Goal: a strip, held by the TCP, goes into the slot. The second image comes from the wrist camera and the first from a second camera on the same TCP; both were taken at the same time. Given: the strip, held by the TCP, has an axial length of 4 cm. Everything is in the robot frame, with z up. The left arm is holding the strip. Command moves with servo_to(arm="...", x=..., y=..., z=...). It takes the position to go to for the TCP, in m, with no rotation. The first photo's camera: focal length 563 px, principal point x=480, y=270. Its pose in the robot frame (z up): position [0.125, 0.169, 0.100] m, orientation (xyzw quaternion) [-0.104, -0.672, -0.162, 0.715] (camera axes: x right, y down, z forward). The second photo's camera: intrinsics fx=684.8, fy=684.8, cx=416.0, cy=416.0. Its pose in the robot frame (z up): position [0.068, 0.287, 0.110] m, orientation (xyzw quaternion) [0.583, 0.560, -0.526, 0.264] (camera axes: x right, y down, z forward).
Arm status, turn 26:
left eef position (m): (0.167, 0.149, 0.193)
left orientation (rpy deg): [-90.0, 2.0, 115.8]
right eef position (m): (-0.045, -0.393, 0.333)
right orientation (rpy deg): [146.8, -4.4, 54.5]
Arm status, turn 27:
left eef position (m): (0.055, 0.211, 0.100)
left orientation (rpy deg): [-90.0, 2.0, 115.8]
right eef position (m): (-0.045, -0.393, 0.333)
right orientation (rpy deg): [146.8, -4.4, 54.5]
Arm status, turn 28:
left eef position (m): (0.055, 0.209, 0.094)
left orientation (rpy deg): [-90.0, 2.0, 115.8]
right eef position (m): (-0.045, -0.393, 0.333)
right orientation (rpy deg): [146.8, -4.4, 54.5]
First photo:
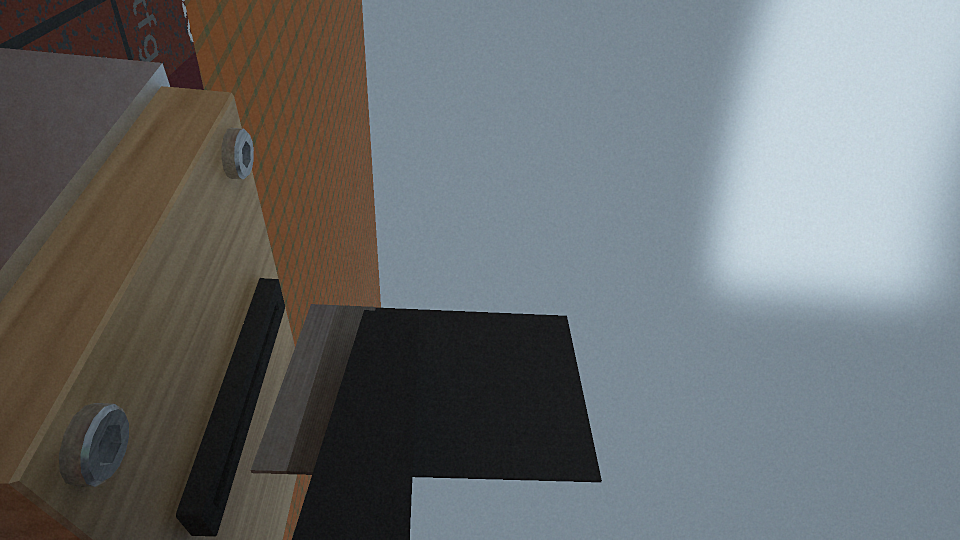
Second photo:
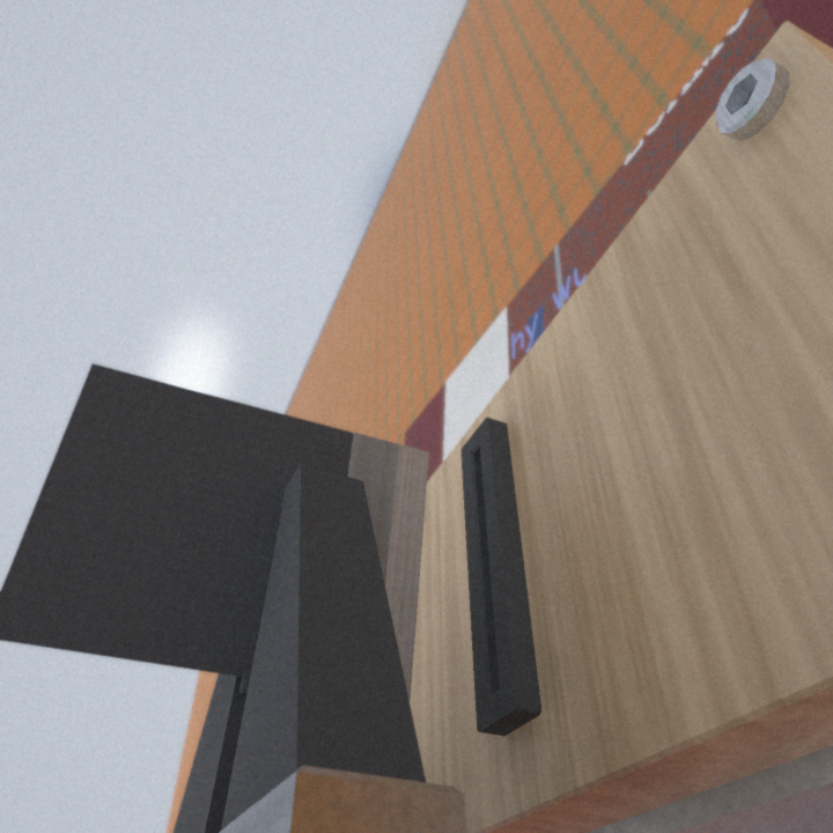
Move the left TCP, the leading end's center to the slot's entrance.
servo_to(arm="left", x=0.053, y=0.214, z=0.088)

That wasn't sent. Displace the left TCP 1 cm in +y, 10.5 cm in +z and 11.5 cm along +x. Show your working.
Now at (0.055, 0.209, 0.094)
Move by (0.115, 0.010, 0.105)
x: 0.055 + 0.115 = 0.170
y: 0.209 + 0.010 = 0.219
z: 0.094 + 0.105 = 0.199
Answer: servo_to(arm="left", x=0.170, y=0.219, z=0.199)
